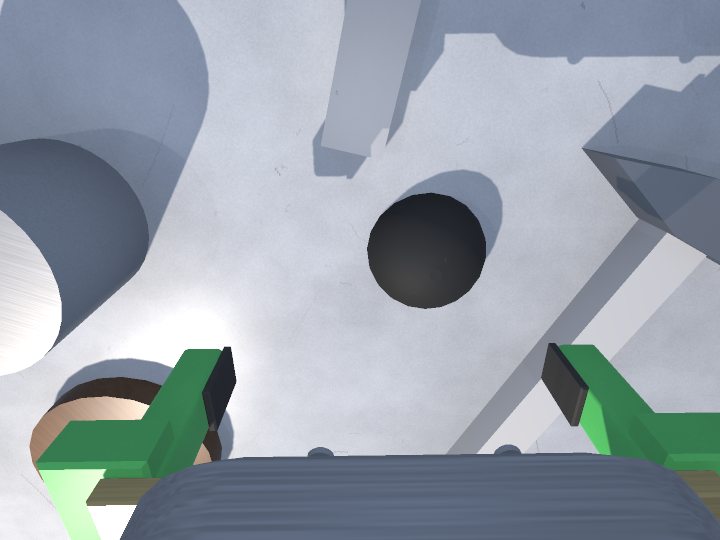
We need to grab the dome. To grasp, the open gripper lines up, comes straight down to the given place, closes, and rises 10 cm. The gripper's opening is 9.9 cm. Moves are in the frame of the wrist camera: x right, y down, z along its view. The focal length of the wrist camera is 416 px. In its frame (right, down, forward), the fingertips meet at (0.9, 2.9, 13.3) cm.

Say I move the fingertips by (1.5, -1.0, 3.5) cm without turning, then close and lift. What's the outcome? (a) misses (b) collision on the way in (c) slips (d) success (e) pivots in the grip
a

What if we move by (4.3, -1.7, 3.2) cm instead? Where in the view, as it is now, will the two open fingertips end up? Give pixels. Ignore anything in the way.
(366, 303) and (615, 300)

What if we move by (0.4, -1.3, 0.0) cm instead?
(247, 324) and (557, 320)

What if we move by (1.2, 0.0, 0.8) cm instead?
(278, 358) and (569, 355)

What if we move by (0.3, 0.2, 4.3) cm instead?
(271, 346) and (505, 343)

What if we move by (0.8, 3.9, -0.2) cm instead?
(256, 488) and (570, 484)

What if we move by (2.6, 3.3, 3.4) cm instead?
(325, 426) and (572, 423)

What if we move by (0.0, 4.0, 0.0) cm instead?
(234, 489) and (544, 485)
